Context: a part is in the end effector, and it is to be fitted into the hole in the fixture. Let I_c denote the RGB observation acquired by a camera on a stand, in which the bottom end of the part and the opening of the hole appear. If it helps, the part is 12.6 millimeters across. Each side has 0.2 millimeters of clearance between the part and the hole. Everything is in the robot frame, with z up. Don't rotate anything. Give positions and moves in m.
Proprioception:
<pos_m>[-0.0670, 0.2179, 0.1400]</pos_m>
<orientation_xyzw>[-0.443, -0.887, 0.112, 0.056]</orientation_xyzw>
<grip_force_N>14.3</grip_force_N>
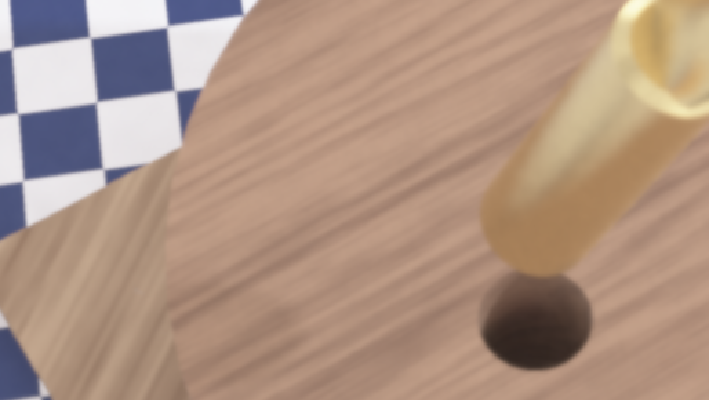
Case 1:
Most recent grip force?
14.3 N

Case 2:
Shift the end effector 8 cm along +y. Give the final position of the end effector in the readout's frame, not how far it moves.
[-0.0670, 0.2979, 0.1400]
